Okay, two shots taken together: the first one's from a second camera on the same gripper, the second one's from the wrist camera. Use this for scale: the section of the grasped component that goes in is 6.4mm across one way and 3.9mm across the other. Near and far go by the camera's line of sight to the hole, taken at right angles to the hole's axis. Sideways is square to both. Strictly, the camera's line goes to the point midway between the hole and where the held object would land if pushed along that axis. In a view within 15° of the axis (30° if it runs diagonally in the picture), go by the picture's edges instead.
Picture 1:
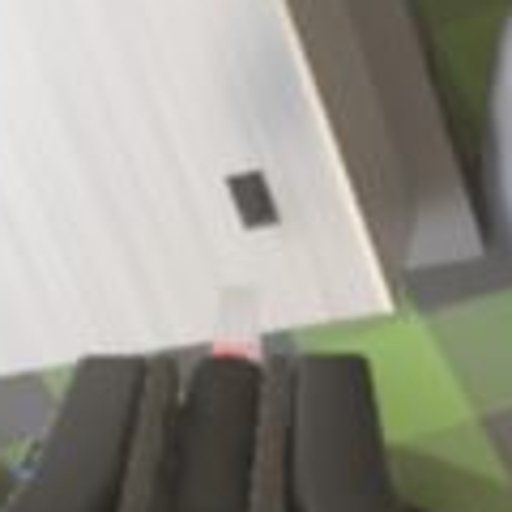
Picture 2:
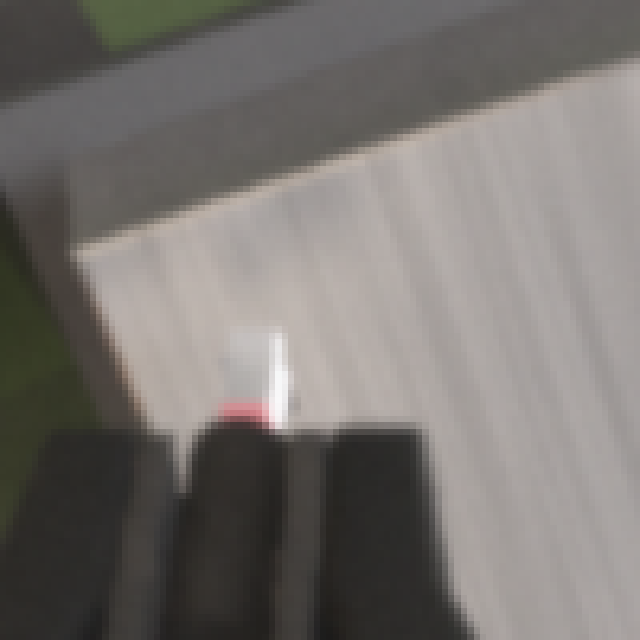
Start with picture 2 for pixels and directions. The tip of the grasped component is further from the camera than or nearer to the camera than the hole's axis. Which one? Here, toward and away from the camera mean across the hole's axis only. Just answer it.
Nearer
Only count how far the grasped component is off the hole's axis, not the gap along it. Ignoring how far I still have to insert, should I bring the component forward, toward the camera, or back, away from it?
I should bring it back.
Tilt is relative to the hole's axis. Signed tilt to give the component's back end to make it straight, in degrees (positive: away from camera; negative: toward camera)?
-2°
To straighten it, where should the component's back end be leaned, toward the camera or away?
It should be leaned toward the camera.
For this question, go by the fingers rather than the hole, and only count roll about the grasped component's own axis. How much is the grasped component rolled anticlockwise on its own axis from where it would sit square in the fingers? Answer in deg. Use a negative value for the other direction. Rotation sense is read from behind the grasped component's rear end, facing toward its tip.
0
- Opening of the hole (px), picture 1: (253, 200)
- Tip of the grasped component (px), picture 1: (241, 310)
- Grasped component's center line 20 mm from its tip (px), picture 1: (227, 422)
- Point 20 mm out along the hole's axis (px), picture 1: (209, 306)
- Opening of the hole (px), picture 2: (259, 385)
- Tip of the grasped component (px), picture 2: (258, 362)
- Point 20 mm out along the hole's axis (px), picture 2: (281, 510)
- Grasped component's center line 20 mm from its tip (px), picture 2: (240, 507)
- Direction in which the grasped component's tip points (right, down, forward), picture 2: [-0.01, -0.51, 0.86]
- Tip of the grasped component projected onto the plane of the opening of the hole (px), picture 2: (249, 306)
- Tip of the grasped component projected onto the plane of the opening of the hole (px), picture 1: (261, 260)
